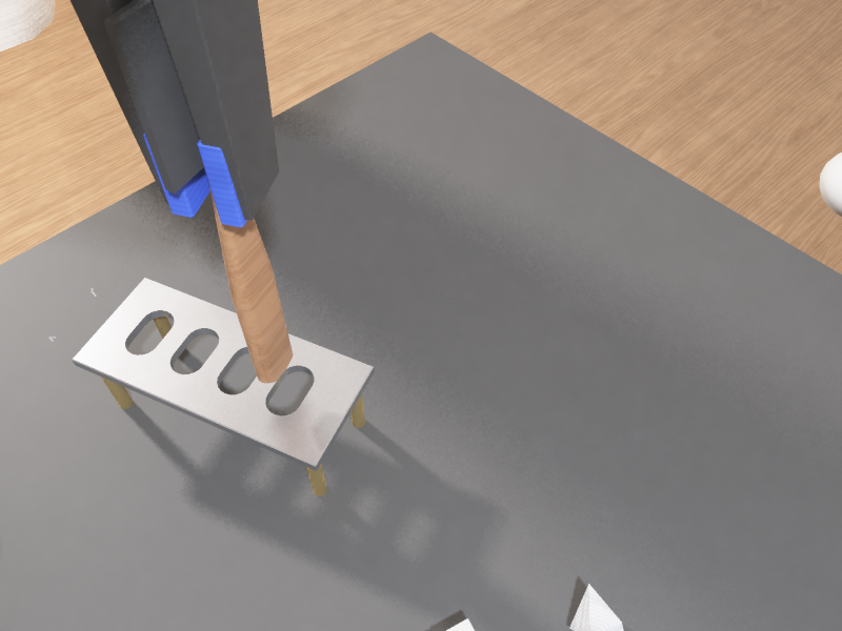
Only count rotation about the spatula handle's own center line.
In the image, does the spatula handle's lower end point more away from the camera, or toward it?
Away
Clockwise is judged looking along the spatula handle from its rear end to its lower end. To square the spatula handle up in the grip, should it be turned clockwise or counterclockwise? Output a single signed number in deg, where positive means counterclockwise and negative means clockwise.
+15
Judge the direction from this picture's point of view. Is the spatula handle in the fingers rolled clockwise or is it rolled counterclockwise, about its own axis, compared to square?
Clockwise
